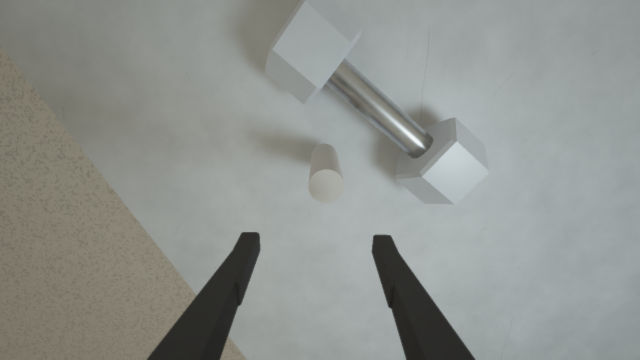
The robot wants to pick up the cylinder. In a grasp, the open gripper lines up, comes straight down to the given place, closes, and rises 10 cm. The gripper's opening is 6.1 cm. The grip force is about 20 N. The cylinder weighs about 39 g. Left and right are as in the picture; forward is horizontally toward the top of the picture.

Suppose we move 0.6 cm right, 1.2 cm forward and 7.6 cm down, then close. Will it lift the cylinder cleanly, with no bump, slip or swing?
Yes.

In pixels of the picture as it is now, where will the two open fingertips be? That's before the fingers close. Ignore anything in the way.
[286, 175] and [363, 176]

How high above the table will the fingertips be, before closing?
6.0 cm
